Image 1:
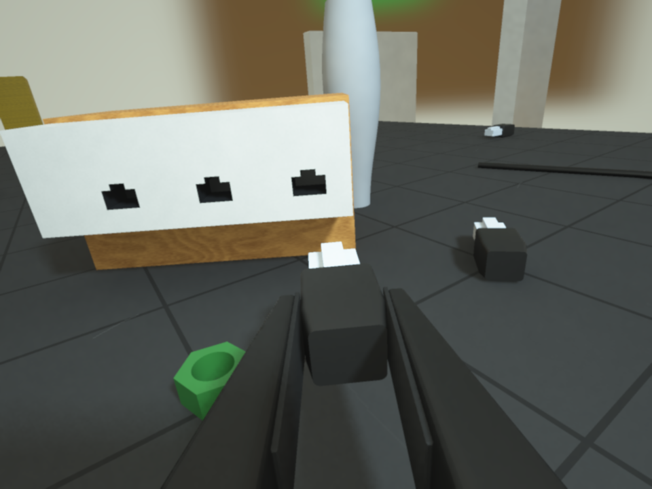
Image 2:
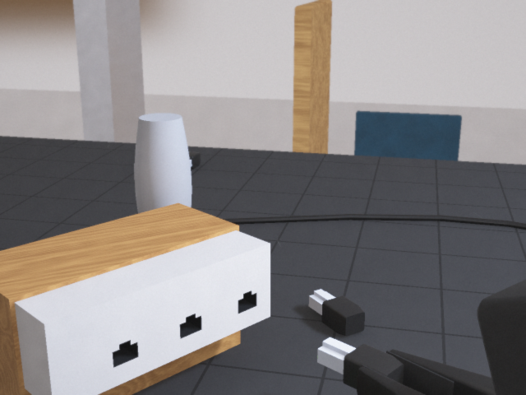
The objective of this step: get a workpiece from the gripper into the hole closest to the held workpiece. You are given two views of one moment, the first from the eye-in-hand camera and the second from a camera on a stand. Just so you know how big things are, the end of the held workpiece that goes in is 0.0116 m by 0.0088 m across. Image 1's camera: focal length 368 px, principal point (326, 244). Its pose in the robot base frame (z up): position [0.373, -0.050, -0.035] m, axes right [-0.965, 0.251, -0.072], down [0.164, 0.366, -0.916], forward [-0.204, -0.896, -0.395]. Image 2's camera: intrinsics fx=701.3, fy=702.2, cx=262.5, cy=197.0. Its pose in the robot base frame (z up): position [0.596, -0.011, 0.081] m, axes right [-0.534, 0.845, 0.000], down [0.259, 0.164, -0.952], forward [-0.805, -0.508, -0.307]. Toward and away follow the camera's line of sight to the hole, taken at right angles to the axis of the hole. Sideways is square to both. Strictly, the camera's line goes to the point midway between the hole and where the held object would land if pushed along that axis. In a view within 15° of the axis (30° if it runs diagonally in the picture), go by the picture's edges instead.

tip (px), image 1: (332, 262)
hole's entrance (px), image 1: (309, 185)
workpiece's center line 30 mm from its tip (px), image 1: (345, 335)
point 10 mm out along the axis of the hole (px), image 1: (308, 193)
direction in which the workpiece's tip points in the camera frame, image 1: [-0.06, -0.39, 0.92]
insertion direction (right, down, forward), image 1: [-0.01, -0.39, 0.92]
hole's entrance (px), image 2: (247, 303)
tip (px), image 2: (325, 350)
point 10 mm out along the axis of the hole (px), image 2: (262, 310)
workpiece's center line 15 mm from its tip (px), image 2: (353, 363)
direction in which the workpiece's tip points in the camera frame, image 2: [-0.73, -0.21, 0.65]
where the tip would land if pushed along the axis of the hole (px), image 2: (257, 316)
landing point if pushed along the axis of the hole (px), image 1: (329, 209)
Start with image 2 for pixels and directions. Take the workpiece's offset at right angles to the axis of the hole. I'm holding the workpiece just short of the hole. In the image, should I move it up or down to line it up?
up
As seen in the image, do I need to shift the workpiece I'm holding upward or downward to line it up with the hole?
upward
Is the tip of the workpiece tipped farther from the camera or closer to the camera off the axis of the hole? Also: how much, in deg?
closer, 2°
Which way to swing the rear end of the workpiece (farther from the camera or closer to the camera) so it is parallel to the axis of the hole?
closer
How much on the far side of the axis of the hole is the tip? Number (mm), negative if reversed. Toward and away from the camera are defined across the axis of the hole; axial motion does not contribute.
+10.8
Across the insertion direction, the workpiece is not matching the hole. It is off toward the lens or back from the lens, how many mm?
Back from the lens, 10.8 mm.
